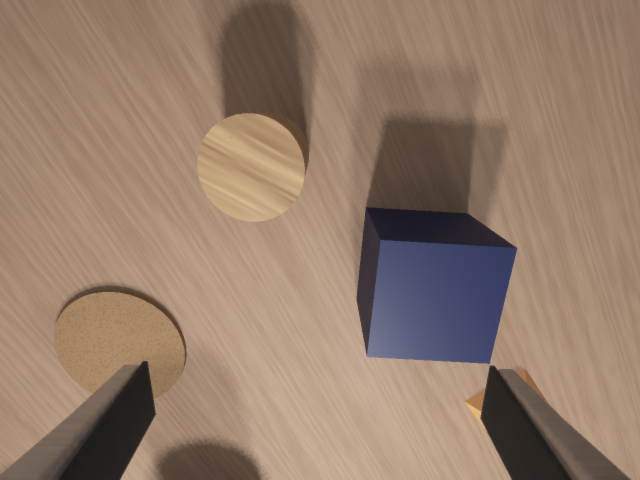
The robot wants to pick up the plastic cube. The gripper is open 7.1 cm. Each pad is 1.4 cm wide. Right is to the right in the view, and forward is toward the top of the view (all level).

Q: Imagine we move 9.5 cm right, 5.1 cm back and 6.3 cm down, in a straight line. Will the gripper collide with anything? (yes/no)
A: no
